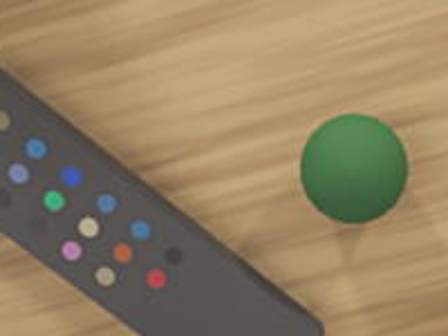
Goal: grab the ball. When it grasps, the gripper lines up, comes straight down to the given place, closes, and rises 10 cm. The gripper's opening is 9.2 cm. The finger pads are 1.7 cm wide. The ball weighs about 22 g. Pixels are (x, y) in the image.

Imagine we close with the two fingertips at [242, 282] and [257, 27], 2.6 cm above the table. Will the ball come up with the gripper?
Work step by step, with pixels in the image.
Way in: clear.
Between the pads: nothing. They close 1.0 cm to the side of it.
Answer: No
